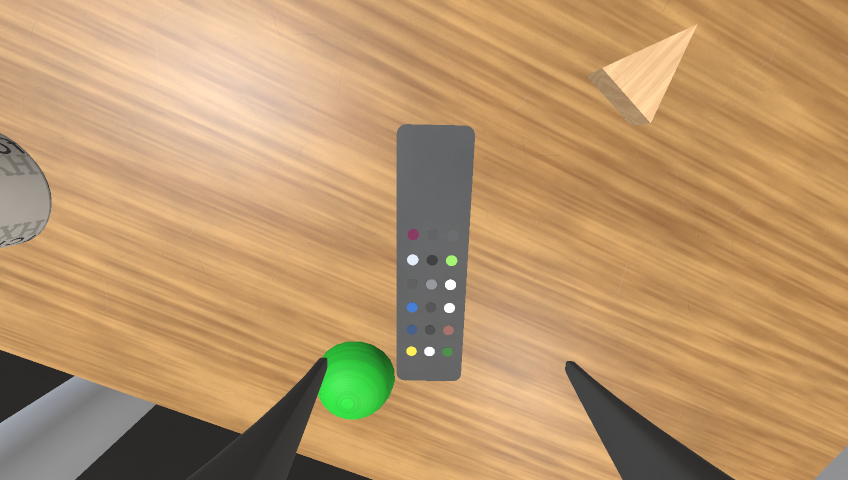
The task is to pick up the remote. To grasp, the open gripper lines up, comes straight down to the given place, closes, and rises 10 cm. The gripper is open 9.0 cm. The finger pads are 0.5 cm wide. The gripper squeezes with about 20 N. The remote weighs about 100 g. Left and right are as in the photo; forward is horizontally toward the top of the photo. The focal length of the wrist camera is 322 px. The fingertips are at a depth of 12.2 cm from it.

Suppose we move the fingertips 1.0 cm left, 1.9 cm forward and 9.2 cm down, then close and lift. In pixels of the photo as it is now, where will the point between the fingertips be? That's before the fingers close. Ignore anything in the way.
[422, 247]

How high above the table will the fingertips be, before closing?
0.9 cm

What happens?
It's held firmly, and lifts cleanly.
